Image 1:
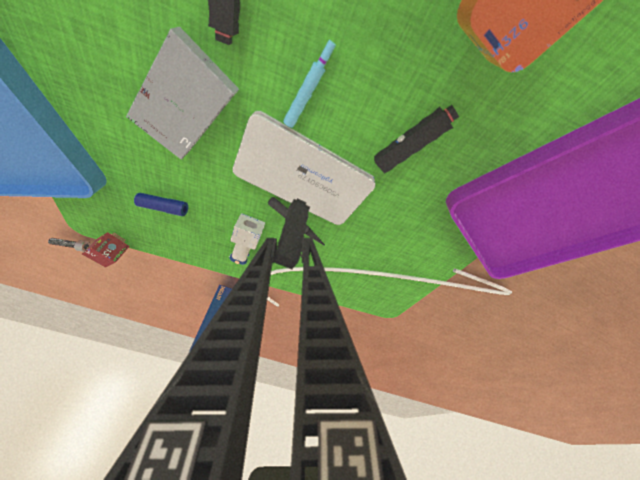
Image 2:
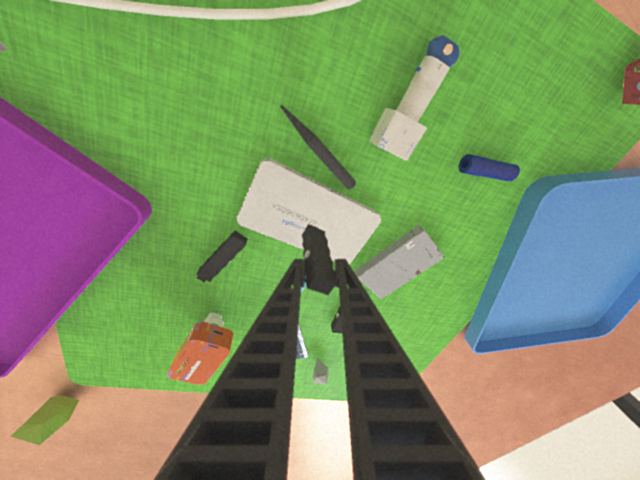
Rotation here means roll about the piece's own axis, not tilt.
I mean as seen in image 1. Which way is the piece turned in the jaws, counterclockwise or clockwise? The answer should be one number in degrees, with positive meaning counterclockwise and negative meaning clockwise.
-29

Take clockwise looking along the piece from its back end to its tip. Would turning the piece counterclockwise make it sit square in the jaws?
Yes
